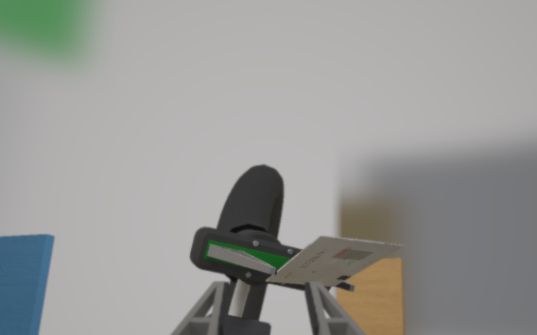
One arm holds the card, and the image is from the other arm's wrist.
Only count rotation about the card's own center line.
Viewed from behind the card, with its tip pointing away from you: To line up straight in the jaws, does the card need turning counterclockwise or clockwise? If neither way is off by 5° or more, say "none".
counterclockwise
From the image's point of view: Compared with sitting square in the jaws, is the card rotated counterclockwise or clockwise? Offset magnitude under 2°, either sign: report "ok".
counterclockwise
